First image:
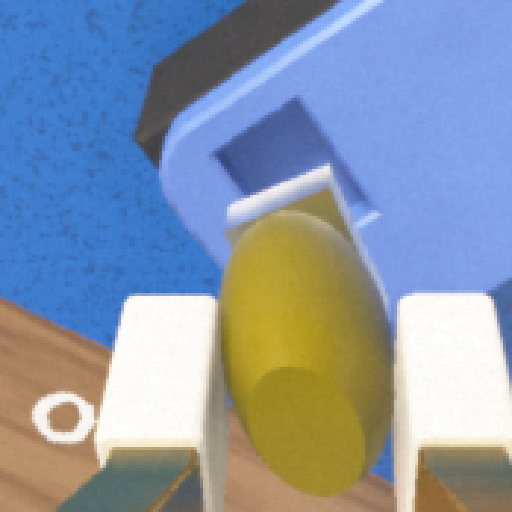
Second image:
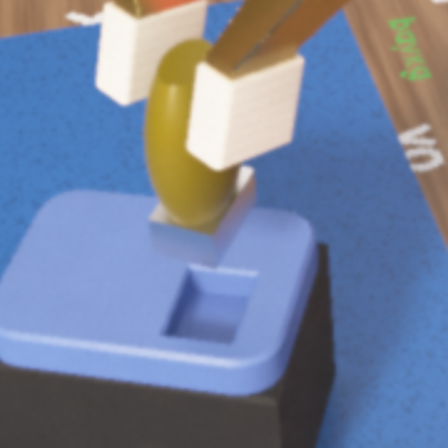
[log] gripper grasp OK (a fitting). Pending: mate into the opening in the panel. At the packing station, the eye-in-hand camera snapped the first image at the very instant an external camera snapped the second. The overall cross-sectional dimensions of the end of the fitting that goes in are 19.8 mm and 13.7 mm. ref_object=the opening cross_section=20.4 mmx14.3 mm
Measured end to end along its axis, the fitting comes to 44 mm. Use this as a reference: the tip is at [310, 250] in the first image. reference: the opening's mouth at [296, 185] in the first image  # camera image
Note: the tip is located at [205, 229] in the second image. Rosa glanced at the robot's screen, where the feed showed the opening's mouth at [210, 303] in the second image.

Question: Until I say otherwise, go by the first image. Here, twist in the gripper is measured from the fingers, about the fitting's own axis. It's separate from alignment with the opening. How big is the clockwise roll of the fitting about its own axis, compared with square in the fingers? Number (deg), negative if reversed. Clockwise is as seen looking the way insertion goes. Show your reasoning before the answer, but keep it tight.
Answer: Across its tip, its midline runs from [264, 269] to [357, 231]
Square in the fingers, that would run from [259, 250] to [361, 250]
So it's rolled about 23° anticlockwise
=> -23
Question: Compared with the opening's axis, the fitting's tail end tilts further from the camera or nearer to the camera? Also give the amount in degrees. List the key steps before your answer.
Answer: Tip at [310, 250]
30 mm back along its center line: [308, 361]
If it were straight, that would be at [328, 375]
The difference has a component of 16.3 px nearer to the camera
At about 8.31 px/mm, that's 16.3 / 8.31 = 2.0 mm
Its tail end leans asin(2.0 / 30) = 4° that way, so its tip points further from the camera
=> Nearer, 4°
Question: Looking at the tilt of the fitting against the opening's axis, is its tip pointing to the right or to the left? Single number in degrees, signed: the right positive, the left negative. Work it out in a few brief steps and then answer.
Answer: Tip at [310, 250]
30 mm back along its center line: [308, 361]
If it were straight, that would be at [328, 375]
The difference has a component of 17.8 px to the left
At about 9.75 px/mm, that's 17.8 / 9.75 = 1.8 mm
Its tail end leans asin(1.8 / 30) = 3° that way, so its tip points to the right
=> 3
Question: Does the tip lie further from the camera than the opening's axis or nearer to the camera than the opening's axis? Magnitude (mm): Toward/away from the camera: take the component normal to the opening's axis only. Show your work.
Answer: The first image: tip at [310, 250], opening at [296, 185]
The second image: tip at [205, 229], opening at [210, 303]
Let g be the gap along the axis, d the offset away from the first image's camera, and s the offset to the right in the first image
s ≈ 0.7 mm
In the first image it looks 8.5 mm out along the axis: 0.37 g + 0.93 d - 0.01 s = 8.5
In the second image it looks 14.7 mm out along the axis: 0.74 g + 0.47 d + 0.49 s = 14.7
Solving: g = 18.2 mm, d = 1.9 mm
=> Further, 1.9 mm
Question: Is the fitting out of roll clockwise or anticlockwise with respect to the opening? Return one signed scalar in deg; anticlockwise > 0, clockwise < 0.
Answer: -10
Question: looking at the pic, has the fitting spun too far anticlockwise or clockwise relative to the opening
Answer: clockwise
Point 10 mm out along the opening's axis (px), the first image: [299, 212]
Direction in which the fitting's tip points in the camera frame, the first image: [0.01, -0.43, 0.90]
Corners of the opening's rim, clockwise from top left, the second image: [190, 266], [255, 274], [231, 342], [162, 333]
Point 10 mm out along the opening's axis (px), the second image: [206, 266]
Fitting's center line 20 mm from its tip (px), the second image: [197, 155]
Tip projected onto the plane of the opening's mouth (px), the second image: [213, 296]
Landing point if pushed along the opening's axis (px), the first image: [302, 196]
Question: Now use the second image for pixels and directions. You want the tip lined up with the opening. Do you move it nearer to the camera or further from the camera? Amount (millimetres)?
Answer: Nearer, 1.8 mm
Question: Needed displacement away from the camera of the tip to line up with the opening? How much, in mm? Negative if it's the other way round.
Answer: -1.8
